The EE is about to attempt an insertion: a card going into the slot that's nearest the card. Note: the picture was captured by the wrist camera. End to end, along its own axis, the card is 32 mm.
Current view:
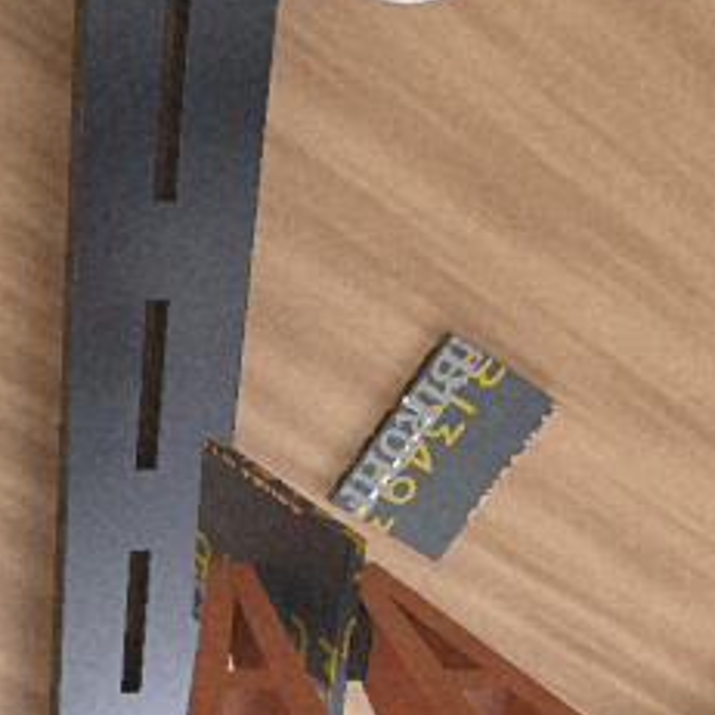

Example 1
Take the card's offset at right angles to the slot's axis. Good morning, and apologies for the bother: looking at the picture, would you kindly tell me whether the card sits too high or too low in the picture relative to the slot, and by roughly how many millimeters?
Too low, by 10.6 mm
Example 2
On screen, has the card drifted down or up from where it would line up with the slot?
Down
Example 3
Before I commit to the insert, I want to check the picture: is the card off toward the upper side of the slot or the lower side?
It's off toward the lower side in the picture.
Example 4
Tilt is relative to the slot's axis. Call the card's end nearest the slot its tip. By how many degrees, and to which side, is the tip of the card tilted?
9° to the left
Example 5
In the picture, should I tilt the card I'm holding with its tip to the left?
No
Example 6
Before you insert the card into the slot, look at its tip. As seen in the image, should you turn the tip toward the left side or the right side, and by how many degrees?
The right side, 9 degrees
